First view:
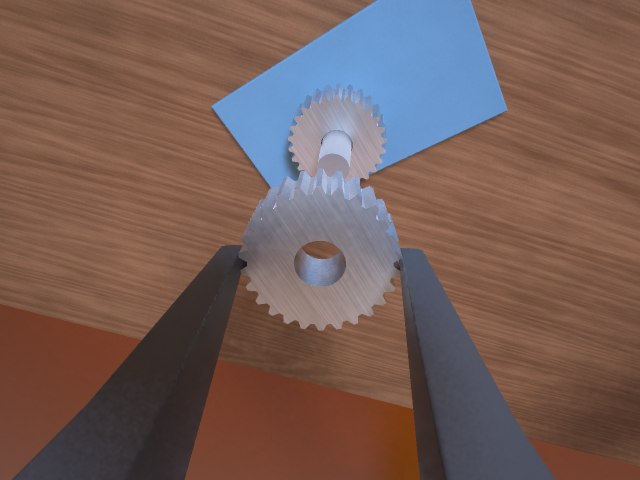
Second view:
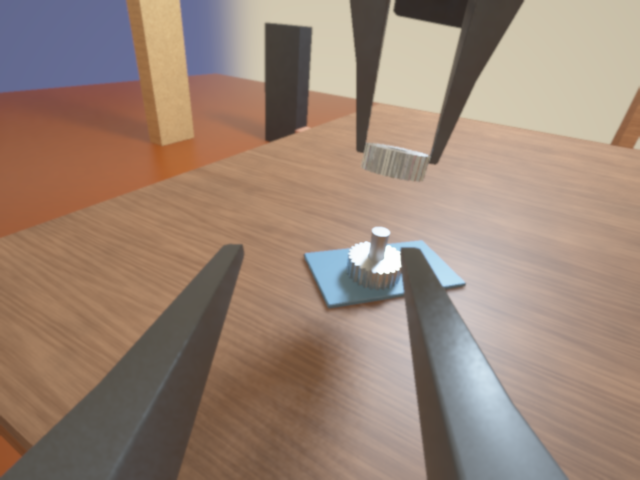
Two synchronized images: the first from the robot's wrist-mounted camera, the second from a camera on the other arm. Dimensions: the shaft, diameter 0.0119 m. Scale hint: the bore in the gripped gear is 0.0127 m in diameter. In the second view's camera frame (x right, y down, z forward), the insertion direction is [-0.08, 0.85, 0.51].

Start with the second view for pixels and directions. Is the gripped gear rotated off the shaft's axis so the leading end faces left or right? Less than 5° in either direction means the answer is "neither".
neither
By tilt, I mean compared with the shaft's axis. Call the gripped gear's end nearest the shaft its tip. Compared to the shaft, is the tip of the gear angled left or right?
Left.
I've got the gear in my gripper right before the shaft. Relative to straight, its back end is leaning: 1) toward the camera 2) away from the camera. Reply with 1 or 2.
2
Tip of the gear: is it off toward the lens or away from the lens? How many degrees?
Toward the lens, 12°
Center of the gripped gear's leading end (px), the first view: (321, 238)
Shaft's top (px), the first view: (332, 168)
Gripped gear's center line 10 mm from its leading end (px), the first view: (320, 255)
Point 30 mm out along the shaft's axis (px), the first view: (325, 214)
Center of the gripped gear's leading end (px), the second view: (391, 173)
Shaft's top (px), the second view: (380, 231)
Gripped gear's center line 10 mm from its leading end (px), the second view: (396, 157)
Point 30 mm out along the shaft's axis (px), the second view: (388, 191)
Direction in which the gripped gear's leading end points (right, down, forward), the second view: [-0.18, 0.92, 0.33]
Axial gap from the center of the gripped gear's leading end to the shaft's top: 42 mm
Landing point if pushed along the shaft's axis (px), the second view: (380, 231)
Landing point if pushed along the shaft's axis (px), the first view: (332, 168)
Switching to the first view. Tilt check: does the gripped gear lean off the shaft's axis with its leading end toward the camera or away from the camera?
Away
